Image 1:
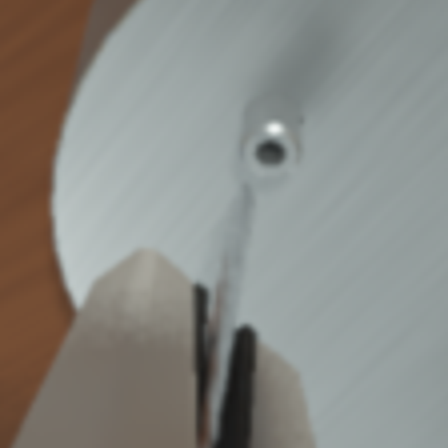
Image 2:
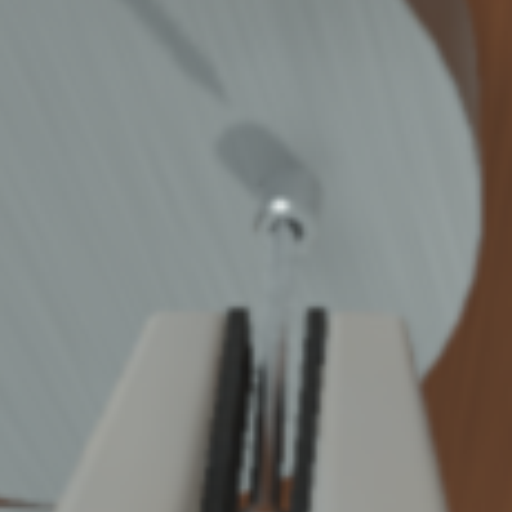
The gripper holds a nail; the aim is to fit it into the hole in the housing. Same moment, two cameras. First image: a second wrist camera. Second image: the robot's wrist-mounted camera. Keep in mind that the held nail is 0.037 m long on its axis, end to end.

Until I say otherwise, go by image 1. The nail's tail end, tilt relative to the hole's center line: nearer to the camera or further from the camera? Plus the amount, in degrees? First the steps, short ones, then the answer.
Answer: Tip at (247, 180)
30 mm back along its center line: (204, 420)
If it were straight, that would be at (229, 418)
The difference has a component of 4.1 px further from the camera
At about 9.33 px/mm, that's 4.1 / 9.33 = 0.4 mm
Its tail end leans asin(0.4 / 30) = 1° that way, so its tip points nearer to the camera
Final answer: further, 1 degree
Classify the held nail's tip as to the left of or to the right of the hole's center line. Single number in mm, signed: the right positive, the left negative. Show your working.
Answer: Tip at (247, 180), hole at (270, 153)
Gap along the axis ≈ 1.6 mm
Pushed straight in, it lands at (248, 169)
Its miss has a component of 21.1 px to the left
Scale that way ≈ 11.13 px/mm
Offset = 21.1 / 11.13 = 1.9 mm
Final answer: -1.9
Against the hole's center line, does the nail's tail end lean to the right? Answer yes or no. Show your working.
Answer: Tip at (247, 180)
30 mm back along its center line: (204, 420)
If it were straight, that would be at (229, 418)
The difference has a component of 24.3 px to the left
At about 13.4 px/mm, that's 24.3 / 13.4 = 1.8 mm
Its tail end leans asin(1.8 / 30) = 3° that way, so its tip points to the right
Final answer: no
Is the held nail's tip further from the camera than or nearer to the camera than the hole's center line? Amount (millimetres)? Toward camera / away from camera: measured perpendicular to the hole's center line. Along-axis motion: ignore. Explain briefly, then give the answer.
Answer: Image 1: tip at (247, 180), hole at (270, 153)
Image 2: tip at (283, 218), hole at (287, 231)
Let g be the gap along the axis, d the offset away from image 1's camera, and s the offset to the right in image 1
s ≈ -1.9 mm
In image 1 it looks 2.5 mm out along the axis: 0.57 g + 0.82 d + 0.01 s = 2.5
In image 2 it looks -1.1 mm out along the axis: 0.62 g - 0.47 d + 0.63 s = -1.1
Solving: g = 1.6 mm, d = 1.9 mm
Final answer: further, 1.9 mm
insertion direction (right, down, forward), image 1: [0.00, -0.71, 0.70]
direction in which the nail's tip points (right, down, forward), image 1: [0.06, -0.72, 0.69]
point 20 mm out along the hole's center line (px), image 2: (269, 395)
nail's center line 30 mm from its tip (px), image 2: (267, 467)
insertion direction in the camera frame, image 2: [0.00, -0.71, 0.70]
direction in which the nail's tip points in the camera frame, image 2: [-0.03, -0.67, 0.74]
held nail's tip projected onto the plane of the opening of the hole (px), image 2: (285, 206)
